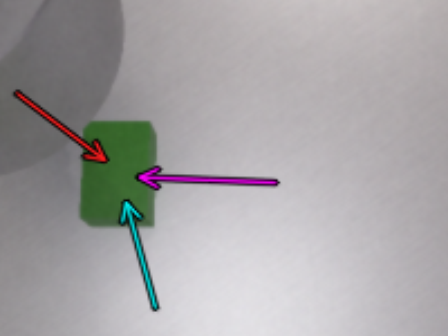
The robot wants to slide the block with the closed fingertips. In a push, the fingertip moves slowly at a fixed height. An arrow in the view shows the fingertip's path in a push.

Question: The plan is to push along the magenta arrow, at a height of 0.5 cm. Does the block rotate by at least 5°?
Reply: No.
